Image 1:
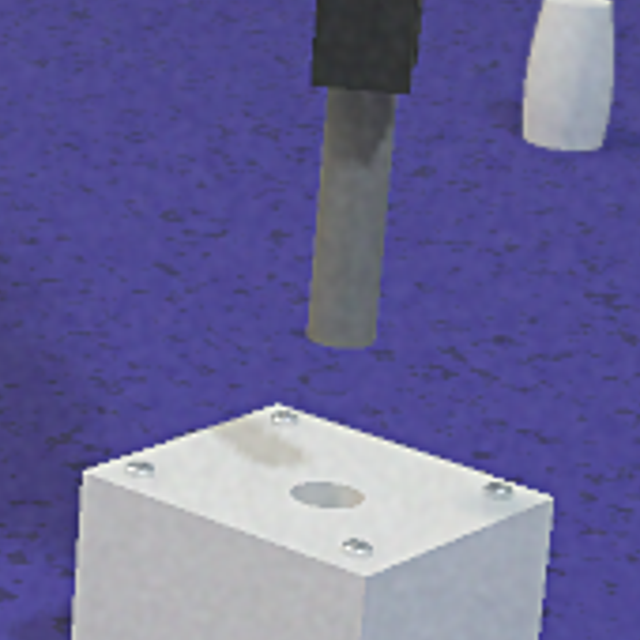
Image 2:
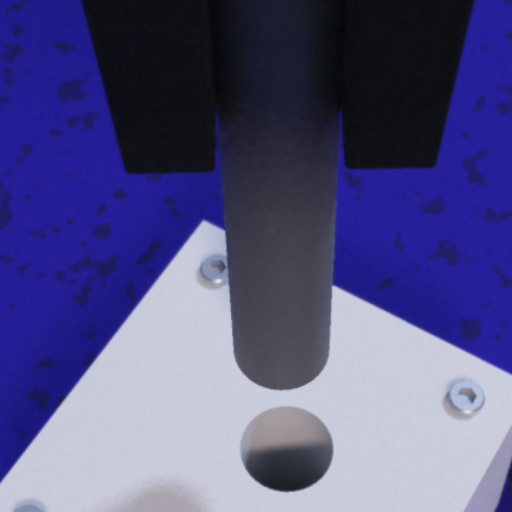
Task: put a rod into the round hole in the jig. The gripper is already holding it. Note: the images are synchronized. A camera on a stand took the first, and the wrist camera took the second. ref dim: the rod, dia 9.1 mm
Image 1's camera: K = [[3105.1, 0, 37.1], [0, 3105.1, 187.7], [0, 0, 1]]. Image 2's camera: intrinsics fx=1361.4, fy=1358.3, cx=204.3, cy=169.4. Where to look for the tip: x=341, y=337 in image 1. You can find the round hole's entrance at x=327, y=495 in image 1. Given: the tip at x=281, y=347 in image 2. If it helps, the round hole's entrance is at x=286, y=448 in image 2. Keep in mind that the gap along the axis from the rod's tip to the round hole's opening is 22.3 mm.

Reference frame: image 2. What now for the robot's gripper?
It's lined up and straight, so push it straight in.
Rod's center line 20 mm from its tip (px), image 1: x=353, y=193
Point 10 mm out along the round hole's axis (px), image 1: x=333, y=425
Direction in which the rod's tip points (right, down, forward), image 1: [-0.06, 0.96, 0.27]
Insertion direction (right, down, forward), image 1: [-0.06, 0.96, 0.27]
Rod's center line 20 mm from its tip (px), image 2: x=279, y=229
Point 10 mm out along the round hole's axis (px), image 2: x=286, y=405
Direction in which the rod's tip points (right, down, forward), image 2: [0.05, 0.60, 0.80]
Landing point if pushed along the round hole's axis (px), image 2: x=282, y=449
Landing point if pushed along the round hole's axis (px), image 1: x=327, y=494
